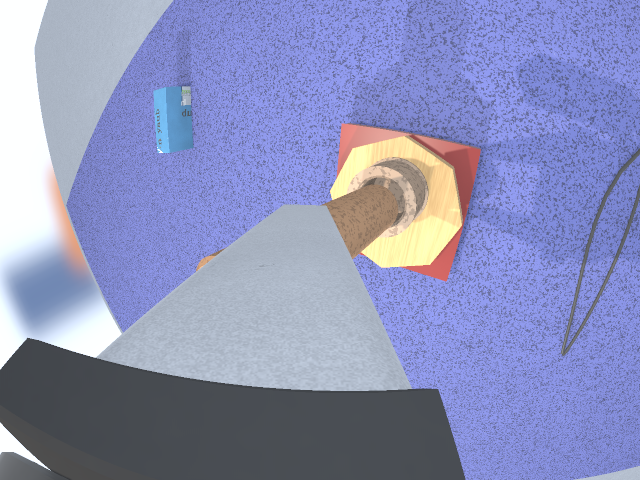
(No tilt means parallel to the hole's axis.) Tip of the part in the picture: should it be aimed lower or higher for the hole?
higher
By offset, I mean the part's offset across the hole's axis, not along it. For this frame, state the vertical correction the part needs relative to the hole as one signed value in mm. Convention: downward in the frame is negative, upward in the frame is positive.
+2 mm
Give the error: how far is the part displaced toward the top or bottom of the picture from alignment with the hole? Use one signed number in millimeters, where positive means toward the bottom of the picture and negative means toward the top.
+2 mm
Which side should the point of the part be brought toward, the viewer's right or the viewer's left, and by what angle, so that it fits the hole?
The viewer's left, 2°
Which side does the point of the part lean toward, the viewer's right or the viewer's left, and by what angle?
The viewer's right, 2°
